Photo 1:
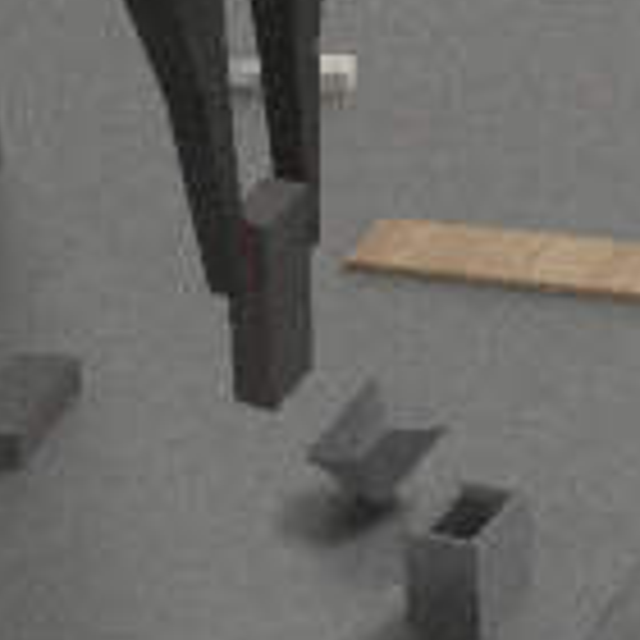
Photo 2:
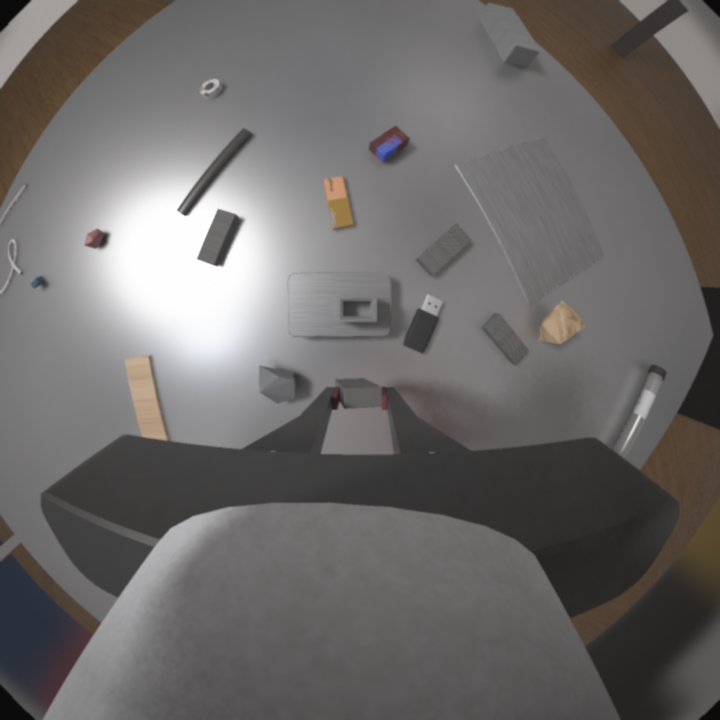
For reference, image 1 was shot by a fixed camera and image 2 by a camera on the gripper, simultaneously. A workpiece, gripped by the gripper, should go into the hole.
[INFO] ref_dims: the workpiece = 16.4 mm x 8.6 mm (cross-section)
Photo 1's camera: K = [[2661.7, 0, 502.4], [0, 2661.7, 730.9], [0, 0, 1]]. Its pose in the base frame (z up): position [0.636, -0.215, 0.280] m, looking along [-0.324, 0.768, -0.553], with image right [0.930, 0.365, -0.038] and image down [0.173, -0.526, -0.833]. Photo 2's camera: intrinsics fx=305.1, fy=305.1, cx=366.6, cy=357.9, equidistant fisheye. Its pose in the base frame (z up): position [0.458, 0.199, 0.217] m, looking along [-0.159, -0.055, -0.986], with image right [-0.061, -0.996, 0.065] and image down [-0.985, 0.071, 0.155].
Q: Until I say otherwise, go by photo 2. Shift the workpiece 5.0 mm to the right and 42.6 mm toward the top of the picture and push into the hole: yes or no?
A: No. Tilt the workpiece's rear end 8° to the left and 7° toward the bottom of the picture, pivoting on its tip. Then make that move, and guide it straight in.
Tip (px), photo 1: (274, 385)
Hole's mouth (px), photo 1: (465, 511)
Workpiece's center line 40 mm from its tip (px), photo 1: (265, 207)
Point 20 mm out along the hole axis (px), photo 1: (460, 416)
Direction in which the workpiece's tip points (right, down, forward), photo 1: [-0.02, 0.73, 0.69]
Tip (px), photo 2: (349, 386)
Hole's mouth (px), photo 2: (357, 308)
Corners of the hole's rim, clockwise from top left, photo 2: (342, 300), (371, 300), (371, 316), (342, 316)
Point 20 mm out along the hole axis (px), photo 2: (358, 308)
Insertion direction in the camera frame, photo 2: [-0.07, -0.16, 0.99]
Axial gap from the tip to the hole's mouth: 16.7 mm
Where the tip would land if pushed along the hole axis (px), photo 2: (349, 379)
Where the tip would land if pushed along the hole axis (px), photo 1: (282, 461)
